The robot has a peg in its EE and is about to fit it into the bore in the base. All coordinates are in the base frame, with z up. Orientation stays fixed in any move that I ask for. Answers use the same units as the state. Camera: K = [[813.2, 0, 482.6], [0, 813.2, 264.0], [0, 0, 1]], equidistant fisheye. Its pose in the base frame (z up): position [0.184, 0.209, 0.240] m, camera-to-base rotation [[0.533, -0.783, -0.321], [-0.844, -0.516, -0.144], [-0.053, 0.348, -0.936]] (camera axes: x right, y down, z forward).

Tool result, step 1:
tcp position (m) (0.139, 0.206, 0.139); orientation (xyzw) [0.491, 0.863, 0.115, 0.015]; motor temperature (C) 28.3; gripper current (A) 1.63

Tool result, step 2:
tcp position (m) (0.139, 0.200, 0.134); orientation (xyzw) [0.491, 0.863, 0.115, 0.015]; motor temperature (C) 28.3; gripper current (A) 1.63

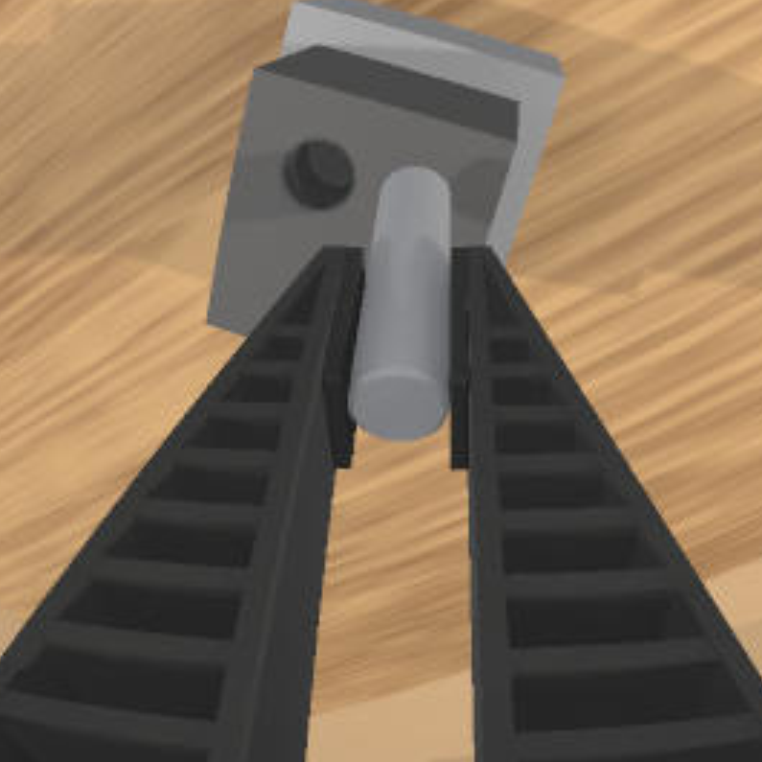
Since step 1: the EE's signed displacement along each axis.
(0.000, -0.006, -0.005)

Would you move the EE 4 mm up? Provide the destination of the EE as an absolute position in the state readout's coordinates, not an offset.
(0.139, 0.200, 0.138)

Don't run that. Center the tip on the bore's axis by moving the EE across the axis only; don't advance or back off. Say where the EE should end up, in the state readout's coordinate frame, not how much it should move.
(0.129, 0.217, 0.134)
